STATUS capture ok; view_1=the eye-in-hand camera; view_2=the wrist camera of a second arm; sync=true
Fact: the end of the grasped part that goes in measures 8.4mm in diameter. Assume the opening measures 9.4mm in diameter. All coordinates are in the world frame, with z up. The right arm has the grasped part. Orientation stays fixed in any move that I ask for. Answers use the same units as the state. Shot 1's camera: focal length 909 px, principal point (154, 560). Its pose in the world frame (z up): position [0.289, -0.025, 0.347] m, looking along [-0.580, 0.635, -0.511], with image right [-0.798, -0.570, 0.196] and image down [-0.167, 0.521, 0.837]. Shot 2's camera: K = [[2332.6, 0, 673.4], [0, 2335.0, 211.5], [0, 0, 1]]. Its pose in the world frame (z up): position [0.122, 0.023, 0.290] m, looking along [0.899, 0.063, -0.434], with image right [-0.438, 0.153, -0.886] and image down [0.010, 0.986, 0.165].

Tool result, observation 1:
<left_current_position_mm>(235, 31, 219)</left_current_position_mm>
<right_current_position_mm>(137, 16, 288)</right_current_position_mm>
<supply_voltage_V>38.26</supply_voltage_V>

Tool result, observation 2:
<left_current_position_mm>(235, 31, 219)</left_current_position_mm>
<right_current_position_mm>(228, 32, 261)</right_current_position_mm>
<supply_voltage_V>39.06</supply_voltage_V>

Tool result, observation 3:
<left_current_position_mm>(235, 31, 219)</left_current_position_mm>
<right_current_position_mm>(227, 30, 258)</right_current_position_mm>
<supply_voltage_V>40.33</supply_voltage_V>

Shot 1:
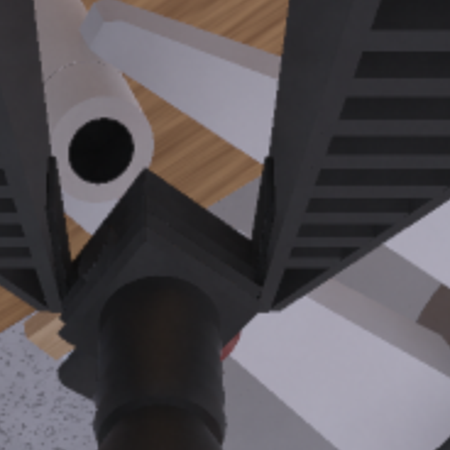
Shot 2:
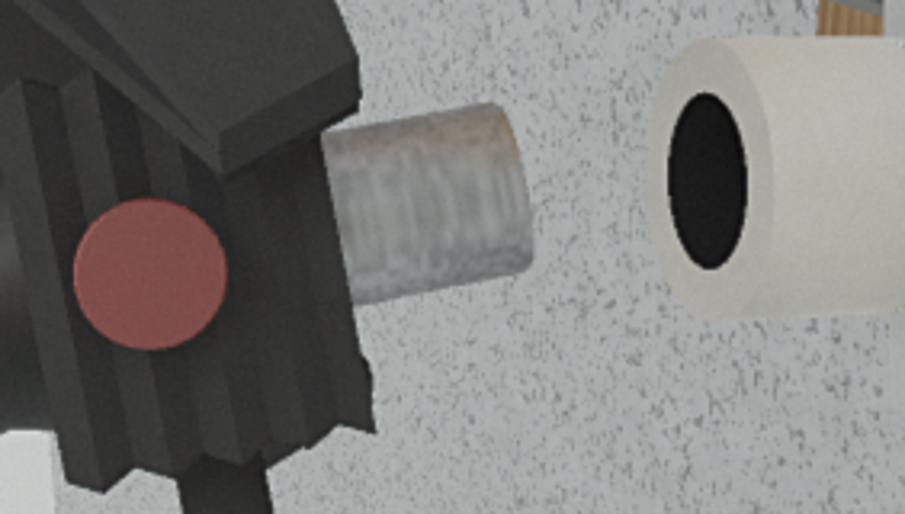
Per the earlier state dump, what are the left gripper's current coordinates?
(235, 31, 219)

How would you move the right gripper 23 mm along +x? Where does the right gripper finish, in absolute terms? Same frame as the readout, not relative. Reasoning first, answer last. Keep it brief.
Now at (227, 30, 258)
Move by (23, 0, 0)
x: 227 + 23 = 250
y: 30 + 0 = 30
z: 258 + 0 = 258
=> (250, 30, 258)

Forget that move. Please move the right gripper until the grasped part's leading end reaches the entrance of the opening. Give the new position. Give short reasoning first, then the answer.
Now at (227, 30, 258)
Move by (5, 2, -13)
x: 227 + 5 = 232
y: 30 + 2 = 32
z: 258 - 13 = 245
=> (232, 32, 245)
